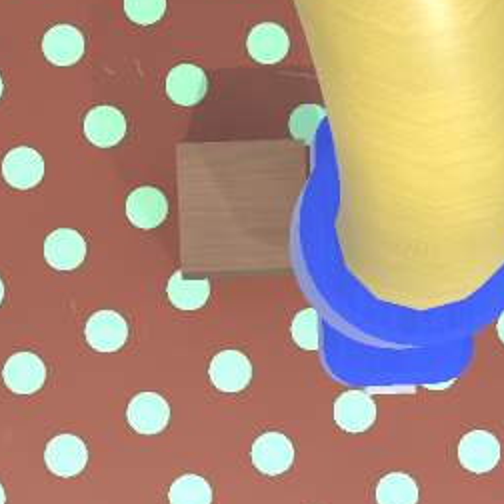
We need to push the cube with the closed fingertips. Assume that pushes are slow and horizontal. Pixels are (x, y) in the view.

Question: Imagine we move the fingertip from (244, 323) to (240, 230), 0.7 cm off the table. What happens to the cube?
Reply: It slides along with almost no turn.

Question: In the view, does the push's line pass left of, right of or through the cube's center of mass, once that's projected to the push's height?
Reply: Through it

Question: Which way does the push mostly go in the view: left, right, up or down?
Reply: up
